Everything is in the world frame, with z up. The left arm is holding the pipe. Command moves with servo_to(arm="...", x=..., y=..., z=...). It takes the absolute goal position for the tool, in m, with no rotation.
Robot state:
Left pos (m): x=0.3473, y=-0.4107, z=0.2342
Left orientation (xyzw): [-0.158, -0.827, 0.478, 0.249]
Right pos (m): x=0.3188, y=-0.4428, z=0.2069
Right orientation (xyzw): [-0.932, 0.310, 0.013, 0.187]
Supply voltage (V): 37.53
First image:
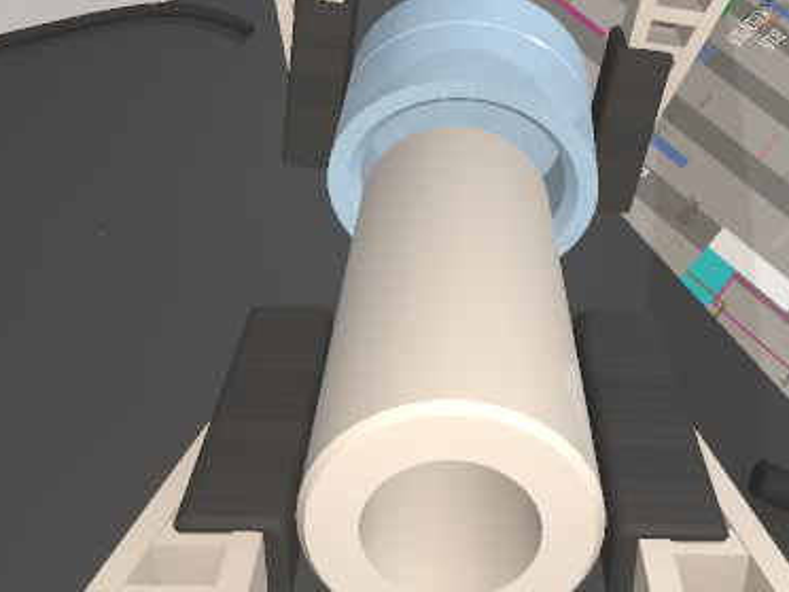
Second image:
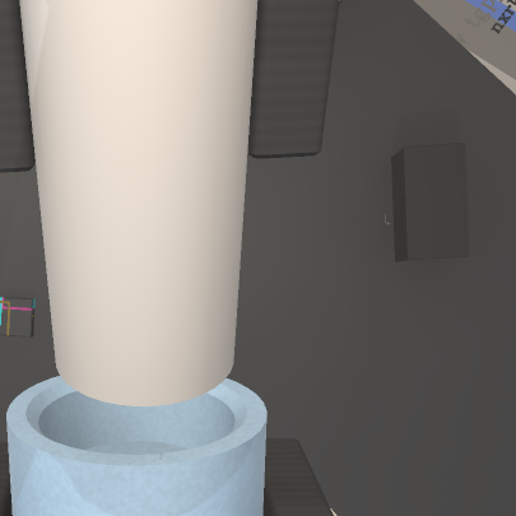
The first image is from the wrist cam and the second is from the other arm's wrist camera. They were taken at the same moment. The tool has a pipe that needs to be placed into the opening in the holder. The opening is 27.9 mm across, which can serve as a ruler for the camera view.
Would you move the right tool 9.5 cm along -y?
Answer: servo_to(arm="right", x=0.3188, y=-0.5378, z=0.2069)
